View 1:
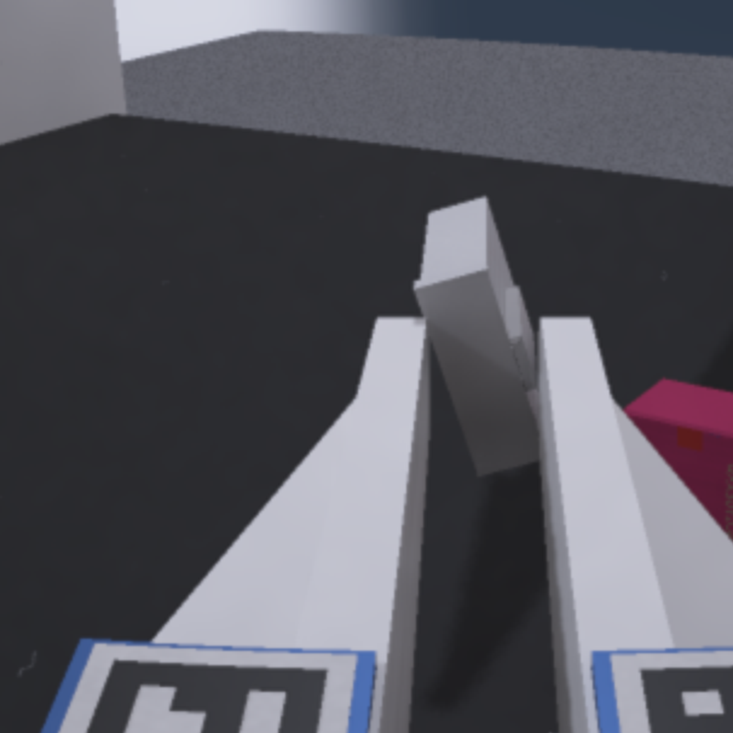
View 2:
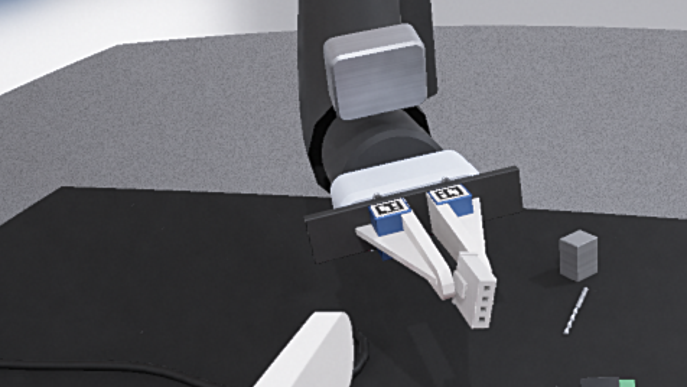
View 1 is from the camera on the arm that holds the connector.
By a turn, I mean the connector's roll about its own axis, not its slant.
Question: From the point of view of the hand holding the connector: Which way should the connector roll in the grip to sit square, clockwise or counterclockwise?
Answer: clockwise
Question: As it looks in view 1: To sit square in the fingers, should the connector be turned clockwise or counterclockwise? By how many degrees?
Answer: clockwise, 17°
